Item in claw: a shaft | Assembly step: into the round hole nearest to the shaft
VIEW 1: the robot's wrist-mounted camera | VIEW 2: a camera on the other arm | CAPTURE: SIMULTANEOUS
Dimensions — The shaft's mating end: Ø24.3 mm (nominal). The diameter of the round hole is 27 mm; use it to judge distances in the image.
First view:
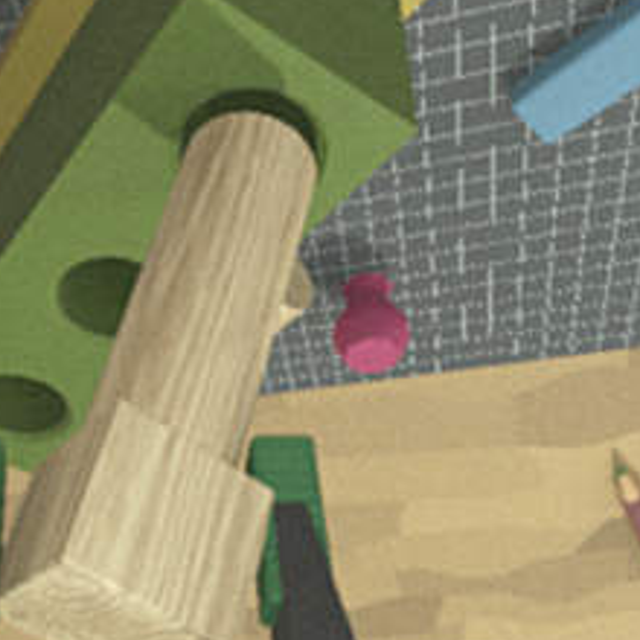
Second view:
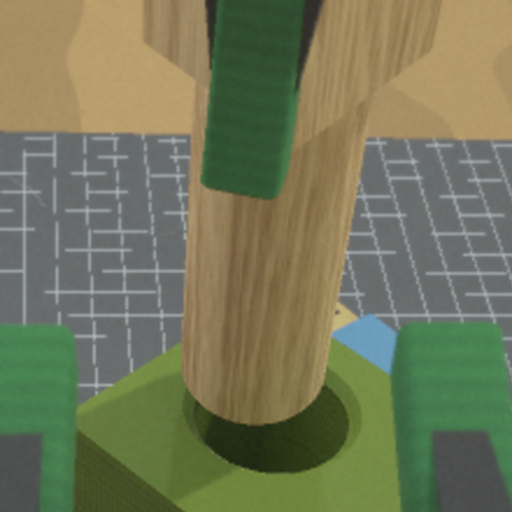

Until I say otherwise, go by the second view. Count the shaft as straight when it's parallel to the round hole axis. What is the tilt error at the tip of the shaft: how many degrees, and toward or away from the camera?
12° away from the camera

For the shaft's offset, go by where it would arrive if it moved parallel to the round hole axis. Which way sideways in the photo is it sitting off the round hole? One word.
left
